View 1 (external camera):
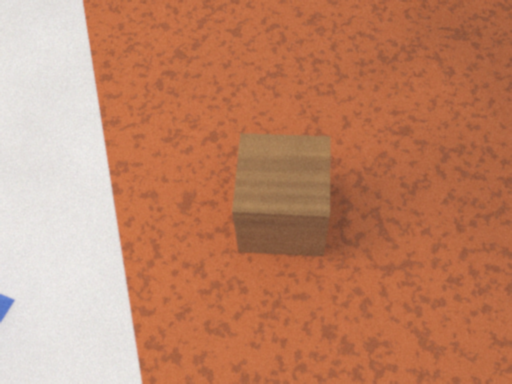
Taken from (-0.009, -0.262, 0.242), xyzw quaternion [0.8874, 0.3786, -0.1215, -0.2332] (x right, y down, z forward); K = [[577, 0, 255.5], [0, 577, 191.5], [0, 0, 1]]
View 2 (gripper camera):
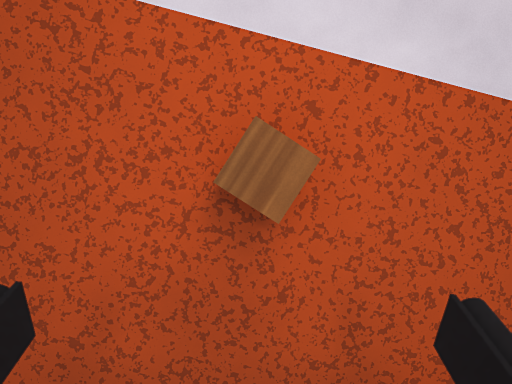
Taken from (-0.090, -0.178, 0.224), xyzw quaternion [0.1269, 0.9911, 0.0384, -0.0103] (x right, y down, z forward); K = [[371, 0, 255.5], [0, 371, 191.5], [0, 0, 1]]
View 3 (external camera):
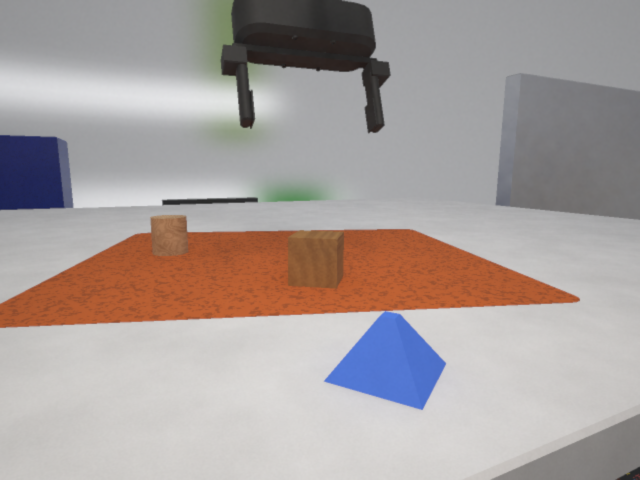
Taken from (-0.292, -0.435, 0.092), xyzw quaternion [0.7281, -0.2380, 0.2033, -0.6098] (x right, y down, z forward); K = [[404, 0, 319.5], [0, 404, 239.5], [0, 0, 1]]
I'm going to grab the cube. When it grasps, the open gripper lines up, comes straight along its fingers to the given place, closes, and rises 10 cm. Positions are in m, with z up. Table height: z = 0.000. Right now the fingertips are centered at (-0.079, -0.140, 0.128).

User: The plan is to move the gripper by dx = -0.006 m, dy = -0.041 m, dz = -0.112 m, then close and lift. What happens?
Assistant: It's held firmly, and lifts cleanly.

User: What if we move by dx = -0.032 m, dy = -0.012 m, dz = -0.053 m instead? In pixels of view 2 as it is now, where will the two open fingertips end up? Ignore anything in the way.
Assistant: (175, 208) and (442, 218)

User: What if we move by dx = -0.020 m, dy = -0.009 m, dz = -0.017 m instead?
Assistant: (116, 243) and (466, 254)

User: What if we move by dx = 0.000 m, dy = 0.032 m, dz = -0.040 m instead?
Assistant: (117, 348) and (403, 355)

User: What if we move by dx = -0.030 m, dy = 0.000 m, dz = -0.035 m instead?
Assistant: (168, 249) and (469, 259)
